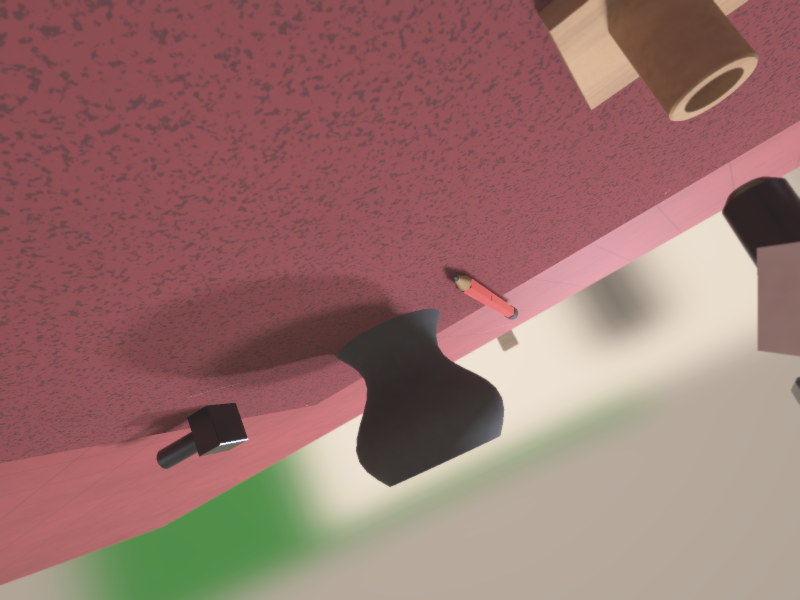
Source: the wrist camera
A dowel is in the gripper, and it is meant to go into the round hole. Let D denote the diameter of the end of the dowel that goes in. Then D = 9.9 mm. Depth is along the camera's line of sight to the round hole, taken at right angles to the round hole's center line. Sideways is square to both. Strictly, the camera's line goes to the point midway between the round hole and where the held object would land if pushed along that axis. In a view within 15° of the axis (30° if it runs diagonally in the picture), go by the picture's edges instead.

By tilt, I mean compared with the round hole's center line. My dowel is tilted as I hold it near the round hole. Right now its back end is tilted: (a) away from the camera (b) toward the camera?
b
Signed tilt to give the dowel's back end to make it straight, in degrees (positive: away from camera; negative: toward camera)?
+10°
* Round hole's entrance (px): [713, 90]
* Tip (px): [747, 189]
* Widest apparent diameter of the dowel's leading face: 47 px
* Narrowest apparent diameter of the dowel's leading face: 13 px
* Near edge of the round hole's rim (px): [708, 82]
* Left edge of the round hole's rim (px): [685, 111]
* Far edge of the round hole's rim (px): [718, 98]
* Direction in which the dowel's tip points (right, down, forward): [-0.27, -0.87, 0.40]
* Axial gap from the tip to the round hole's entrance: 18 mm
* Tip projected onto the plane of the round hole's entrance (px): [687, 106]
